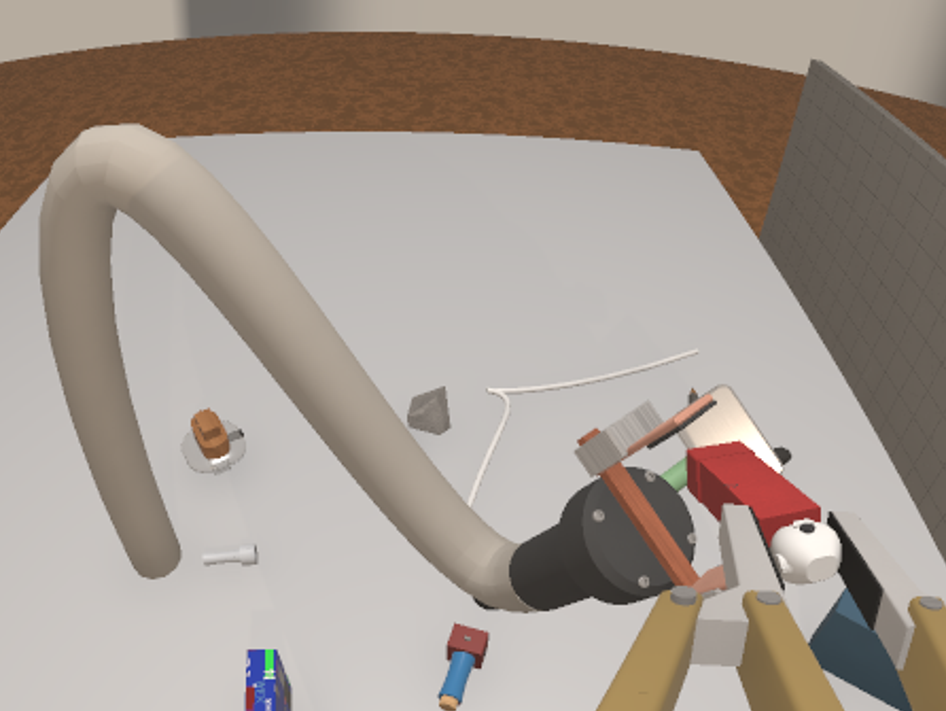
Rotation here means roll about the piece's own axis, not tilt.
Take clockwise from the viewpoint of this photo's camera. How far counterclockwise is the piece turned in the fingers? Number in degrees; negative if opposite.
9.6
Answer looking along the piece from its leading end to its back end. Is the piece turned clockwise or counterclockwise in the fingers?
clockwise
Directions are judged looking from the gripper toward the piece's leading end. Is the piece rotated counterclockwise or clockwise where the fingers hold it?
counterclockwise
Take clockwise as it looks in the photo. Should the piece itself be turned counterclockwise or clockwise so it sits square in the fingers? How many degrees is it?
9.6° clockwise
